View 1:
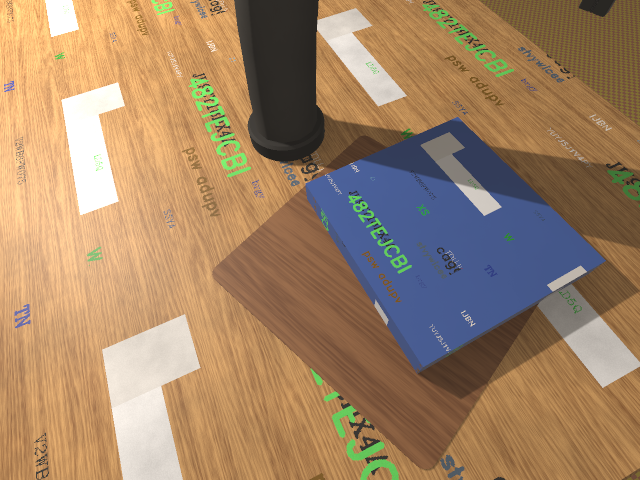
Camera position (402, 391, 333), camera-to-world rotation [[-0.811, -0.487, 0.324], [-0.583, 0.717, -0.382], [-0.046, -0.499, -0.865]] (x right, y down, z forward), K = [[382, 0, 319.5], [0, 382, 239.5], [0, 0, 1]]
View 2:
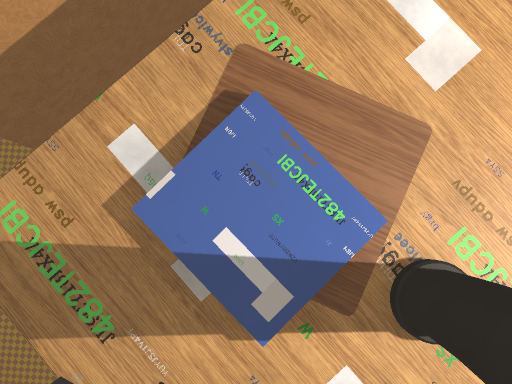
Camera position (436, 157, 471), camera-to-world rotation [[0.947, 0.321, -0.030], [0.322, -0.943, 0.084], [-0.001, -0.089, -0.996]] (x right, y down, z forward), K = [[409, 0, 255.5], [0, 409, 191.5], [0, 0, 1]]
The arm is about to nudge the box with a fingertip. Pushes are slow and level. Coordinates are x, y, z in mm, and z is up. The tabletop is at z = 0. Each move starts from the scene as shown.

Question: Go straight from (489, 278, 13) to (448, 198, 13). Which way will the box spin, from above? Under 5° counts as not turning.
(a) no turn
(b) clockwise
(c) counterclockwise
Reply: a

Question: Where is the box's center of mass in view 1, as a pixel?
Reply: (440, 226)

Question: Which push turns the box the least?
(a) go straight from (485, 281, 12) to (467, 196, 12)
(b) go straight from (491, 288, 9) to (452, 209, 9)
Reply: (b)

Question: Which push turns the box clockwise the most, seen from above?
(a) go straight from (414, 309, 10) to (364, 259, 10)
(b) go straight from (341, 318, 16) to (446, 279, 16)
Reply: (b)

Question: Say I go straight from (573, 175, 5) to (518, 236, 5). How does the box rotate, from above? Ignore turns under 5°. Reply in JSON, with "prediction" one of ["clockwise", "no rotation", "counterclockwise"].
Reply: {"prediction": "counterclockwise"}

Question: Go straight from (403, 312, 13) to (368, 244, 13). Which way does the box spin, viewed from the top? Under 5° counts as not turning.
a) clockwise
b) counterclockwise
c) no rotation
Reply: b

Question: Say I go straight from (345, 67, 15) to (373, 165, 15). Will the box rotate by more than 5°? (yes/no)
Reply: yes
